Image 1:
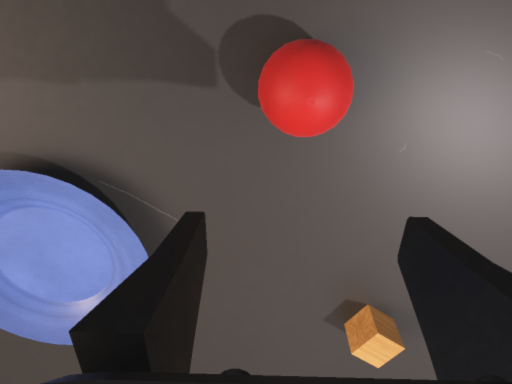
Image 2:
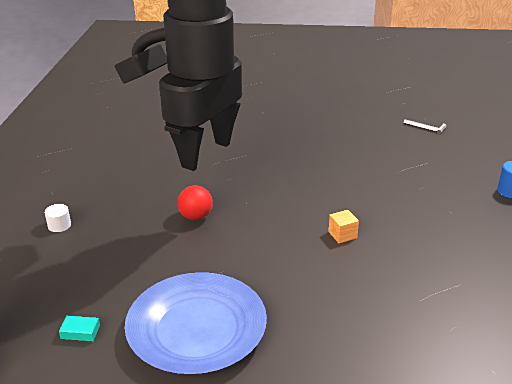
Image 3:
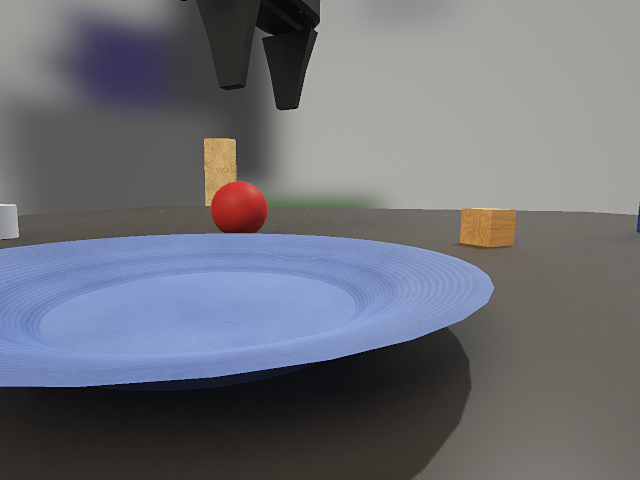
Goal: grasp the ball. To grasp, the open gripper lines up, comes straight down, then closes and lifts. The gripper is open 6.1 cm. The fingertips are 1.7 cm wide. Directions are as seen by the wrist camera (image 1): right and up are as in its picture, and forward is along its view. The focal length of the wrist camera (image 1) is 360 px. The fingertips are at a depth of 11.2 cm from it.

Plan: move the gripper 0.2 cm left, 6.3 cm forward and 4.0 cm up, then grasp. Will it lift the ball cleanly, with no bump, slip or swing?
No.

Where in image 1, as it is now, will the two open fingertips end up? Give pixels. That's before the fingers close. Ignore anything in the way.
[219, 136] and [345, 139]

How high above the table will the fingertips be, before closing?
2.8 cm

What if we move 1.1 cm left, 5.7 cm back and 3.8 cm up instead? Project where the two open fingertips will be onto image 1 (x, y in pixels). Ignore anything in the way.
[86, 27] and [484, 35]

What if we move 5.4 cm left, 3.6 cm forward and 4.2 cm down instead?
[88, 325] and [235, 329]

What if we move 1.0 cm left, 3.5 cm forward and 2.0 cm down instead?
[194, 273] and [344, 276]

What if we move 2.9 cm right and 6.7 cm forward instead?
[283, 217] and [405, 220]

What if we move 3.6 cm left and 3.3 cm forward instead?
[129, 224] and [280, 227]

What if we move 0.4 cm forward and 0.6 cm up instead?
[208, 214] and [396, 218]

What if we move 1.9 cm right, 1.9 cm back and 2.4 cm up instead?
[270, 150] and [507, 155]
